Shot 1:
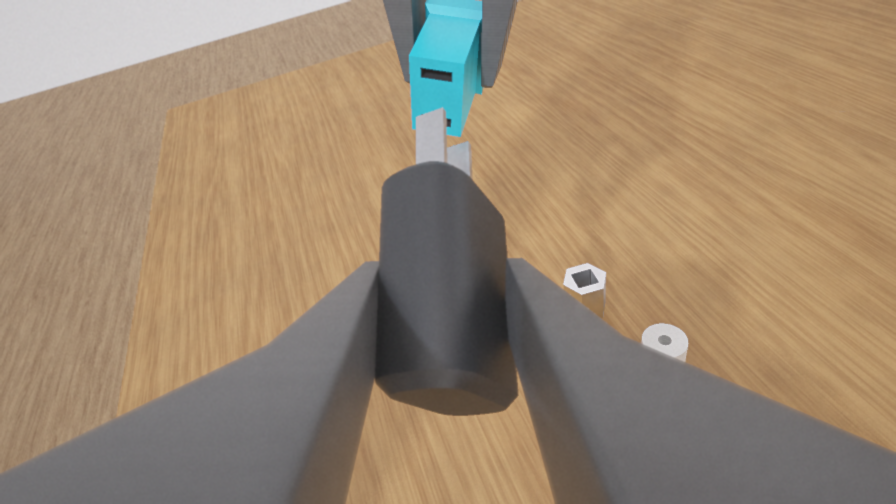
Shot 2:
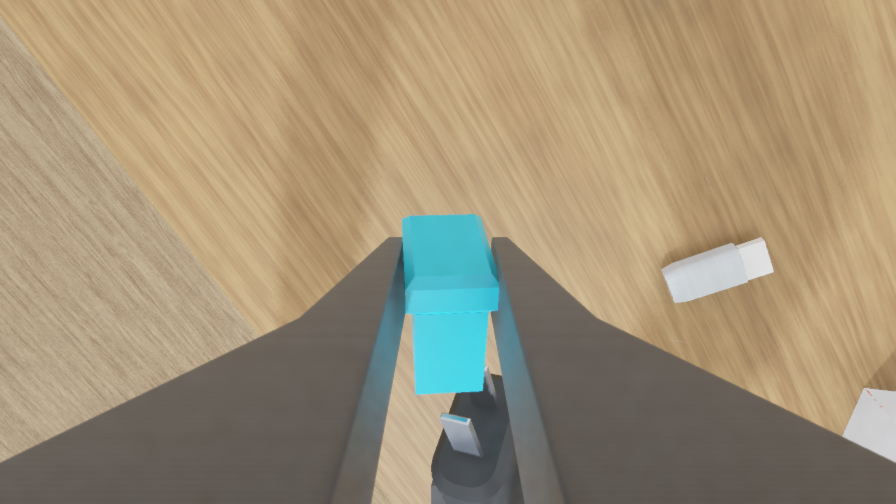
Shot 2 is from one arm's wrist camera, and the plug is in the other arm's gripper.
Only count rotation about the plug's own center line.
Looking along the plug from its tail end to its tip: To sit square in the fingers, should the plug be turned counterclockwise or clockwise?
clockwise
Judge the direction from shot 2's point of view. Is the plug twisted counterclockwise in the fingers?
no
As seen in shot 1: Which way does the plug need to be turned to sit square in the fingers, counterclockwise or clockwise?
clockwise
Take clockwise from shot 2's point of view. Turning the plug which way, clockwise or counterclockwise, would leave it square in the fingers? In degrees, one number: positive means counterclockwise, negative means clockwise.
+26
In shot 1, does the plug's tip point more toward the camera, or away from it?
away
